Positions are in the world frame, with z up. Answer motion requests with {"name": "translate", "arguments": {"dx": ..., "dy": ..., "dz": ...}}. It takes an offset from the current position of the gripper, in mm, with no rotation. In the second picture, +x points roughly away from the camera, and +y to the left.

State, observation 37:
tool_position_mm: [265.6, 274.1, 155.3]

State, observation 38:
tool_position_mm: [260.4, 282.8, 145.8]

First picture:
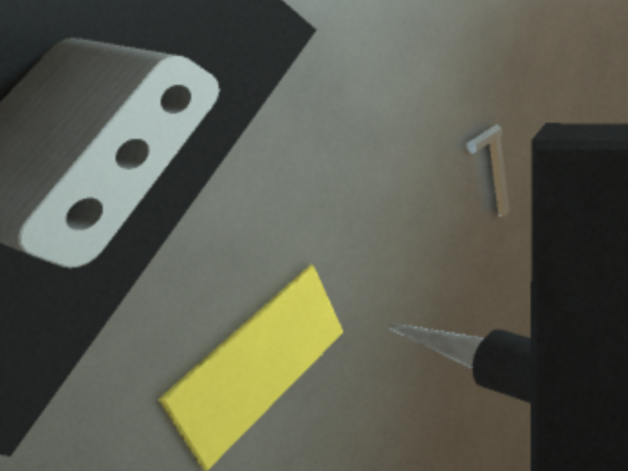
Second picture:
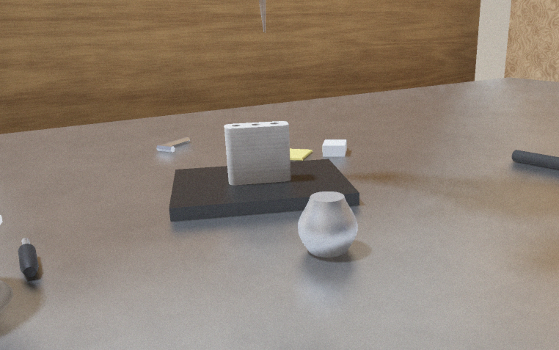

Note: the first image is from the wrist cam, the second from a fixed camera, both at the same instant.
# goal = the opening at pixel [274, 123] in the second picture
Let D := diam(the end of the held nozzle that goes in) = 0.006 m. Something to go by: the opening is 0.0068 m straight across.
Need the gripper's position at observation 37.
[265.6, 274.1, 155.3]
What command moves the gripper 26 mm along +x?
{"name": "translate", "arguments": {"dx": 26.0, "dy": 0.0, "dz": 0.0}}
